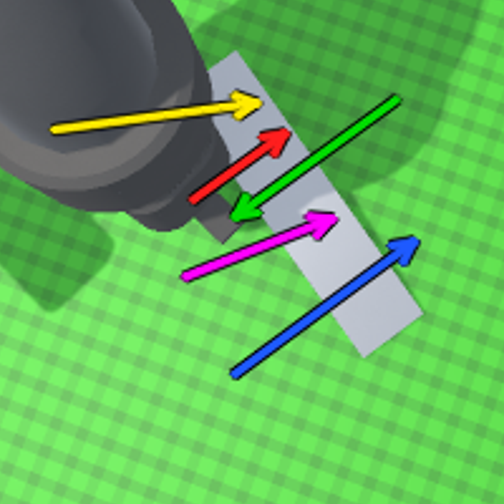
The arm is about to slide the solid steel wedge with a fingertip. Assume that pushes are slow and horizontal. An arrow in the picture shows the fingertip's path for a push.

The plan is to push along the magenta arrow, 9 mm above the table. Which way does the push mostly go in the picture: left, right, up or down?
right

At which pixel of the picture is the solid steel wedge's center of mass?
(275, 171)

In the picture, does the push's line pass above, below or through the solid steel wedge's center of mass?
Below it

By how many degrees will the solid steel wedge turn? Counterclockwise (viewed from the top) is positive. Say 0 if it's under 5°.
30
